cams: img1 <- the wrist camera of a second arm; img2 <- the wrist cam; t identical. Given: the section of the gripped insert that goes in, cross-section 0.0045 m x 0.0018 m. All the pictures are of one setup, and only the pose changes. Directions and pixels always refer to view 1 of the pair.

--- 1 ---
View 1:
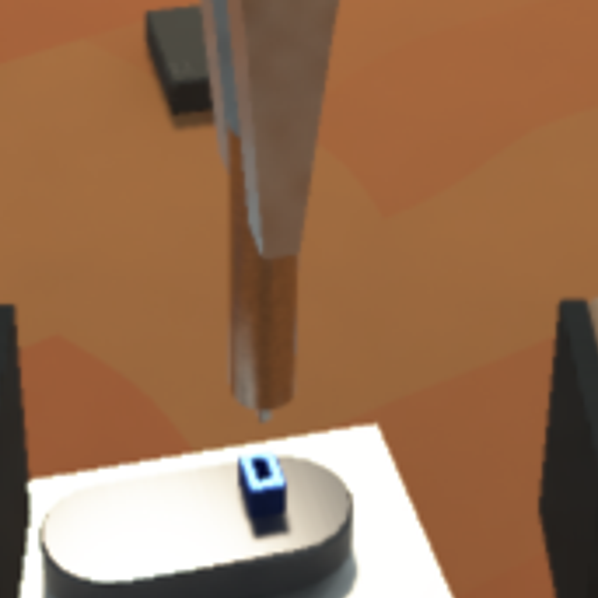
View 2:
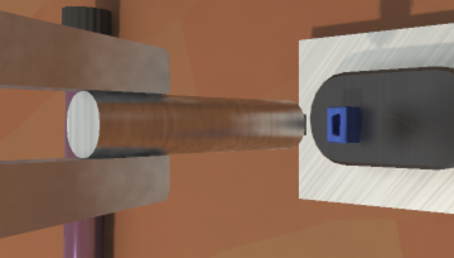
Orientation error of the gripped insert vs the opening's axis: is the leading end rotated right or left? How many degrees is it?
0°
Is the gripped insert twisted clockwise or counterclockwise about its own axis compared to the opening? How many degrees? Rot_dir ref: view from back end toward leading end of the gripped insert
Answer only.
0°

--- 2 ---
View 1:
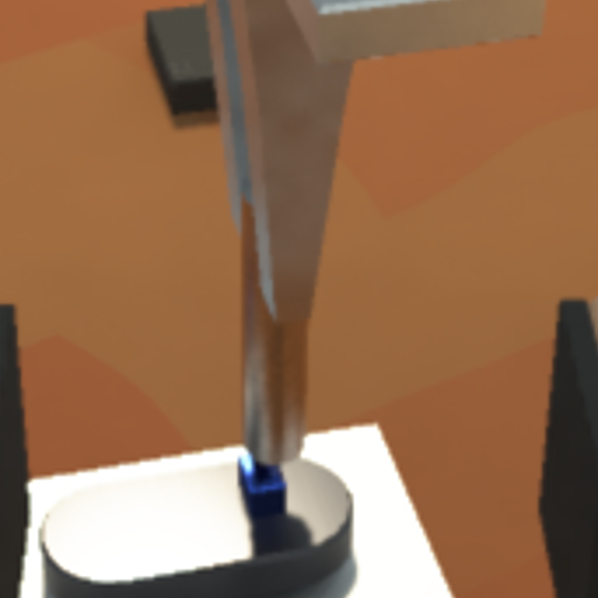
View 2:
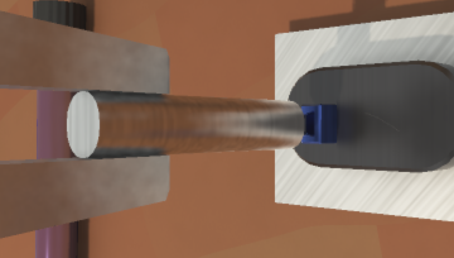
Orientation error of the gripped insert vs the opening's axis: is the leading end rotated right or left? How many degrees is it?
0°
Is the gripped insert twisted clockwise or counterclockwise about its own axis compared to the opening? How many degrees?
0°

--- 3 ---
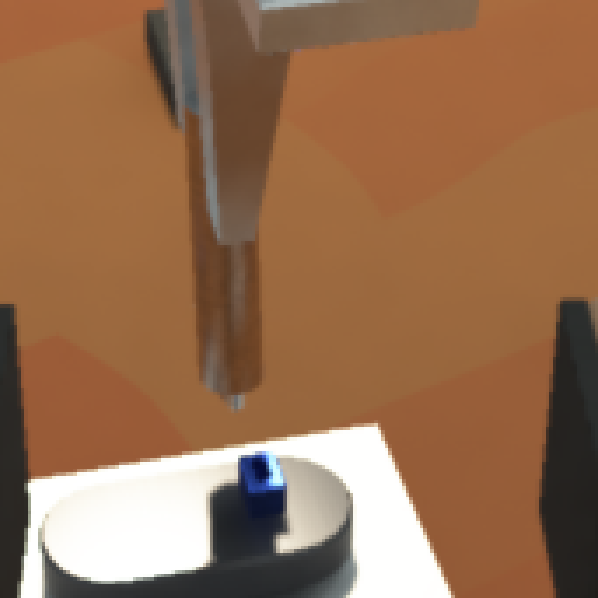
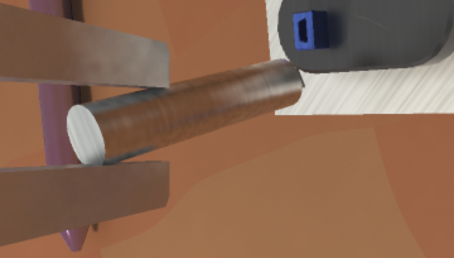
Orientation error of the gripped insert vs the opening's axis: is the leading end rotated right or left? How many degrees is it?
Right, 2°
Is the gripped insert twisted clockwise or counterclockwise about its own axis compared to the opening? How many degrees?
Counterclockwise, 17°
